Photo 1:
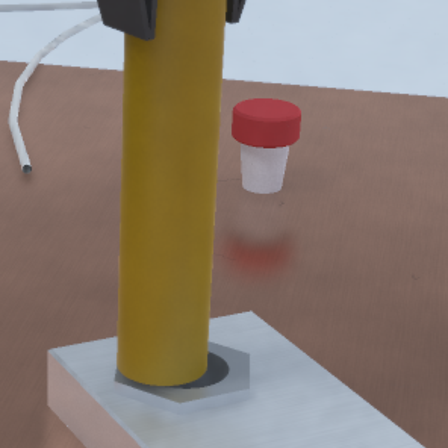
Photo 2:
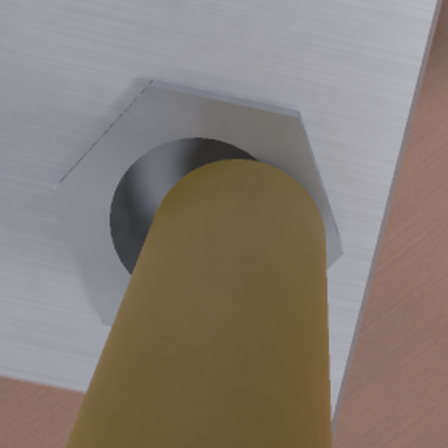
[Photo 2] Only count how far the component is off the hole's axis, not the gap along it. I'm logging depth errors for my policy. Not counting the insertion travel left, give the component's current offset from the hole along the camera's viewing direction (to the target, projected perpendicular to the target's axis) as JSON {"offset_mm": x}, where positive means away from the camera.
{"offset_mm": 1.0}

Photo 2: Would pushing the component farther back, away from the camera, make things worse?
Yes

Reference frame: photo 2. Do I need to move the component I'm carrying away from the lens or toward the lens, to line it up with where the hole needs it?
I need to move it toward the lens.

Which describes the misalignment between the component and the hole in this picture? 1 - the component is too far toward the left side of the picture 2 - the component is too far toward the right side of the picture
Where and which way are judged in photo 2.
2

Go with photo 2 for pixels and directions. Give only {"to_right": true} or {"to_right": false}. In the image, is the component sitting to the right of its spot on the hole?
{"to_right": true}

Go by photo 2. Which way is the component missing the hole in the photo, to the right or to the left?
It's missing it to the right.
